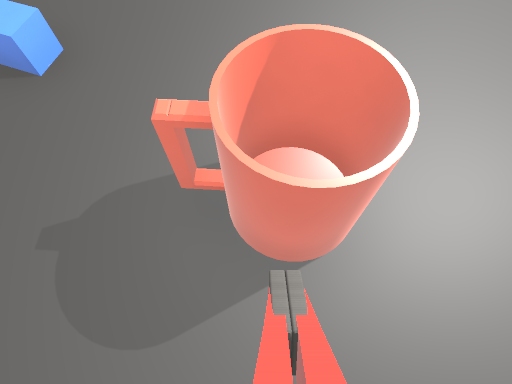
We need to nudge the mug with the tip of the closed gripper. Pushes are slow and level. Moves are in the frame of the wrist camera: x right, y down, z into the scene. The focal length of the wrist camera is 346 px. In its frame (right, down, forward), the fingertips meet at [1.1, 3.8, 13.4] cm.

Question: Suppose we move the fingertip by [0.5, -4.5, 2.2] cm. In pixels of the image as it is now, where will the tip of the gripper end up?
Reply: [291, 175]

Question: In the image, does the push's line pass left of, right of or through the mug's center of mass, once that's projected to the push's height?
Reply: Through it

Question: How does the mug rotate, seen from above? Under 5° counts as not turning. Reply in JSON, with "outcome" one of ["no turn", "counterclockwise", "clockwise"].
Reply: {"outcome": "no turn"}
